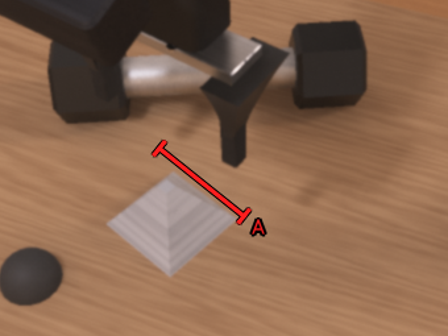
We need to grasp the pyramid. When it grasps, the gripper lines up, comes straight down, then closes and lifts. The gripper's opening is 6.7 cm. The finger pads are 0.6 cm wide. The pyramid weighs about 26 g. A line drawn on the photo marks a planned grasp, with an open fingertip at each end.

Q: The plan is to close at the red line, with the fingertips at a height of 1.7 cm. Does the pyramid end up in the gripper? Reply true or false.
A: false
